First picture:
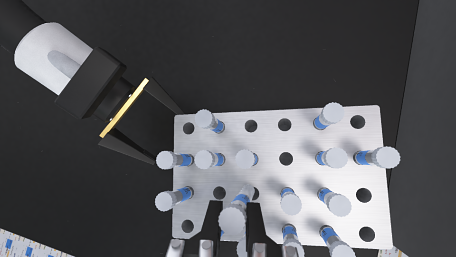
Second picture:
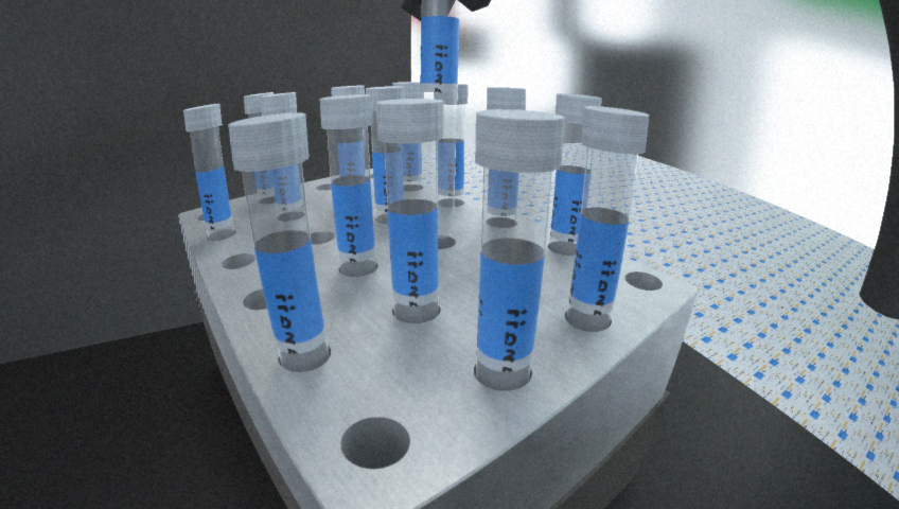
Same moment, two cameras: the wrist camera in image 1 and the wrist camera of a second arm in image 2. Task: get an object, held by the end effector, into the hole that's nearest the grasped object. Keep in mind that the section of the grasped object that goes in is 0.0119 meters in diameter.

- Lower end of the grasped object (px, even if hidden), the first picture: (248, 190)
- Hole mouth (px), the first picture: (252, 193)
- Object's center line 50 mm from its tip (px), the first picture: (242, 202)
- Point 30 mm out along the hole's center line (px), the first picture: (249, 198)
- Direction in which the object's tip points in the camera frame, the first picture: [0.18, 0.08, 0.98]
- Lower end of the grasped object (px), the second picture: (436, 233)
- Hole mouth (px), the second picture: (438, 242)
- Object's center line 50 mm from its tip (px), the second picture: (438, 86)
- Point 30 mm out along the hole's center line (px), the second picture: (437, 160)
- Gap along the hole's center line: 5 mm
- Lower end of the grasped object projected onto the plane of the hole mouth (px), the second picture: (436, 247)
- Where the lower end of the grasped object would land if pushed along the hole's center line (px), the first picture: (249, 190)
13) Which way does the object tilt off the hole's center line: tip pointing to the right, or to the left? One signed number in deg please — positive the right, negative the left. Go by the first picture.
-1
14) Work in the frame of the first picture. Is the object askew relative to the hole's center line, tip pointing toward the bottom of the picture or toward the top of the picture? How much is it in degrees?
Up, 2°
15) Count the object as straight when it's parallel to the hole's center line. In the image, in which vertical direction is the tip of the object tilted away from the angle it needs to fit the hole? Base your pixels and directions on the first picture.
Up
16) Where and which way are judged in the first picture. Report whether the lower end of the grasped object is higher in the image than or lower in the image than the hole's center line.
Higher
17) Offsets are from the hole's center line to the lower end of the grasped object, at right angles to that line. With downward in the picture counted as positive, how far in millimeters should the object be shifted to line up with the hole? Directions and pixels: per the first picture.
+3 mm
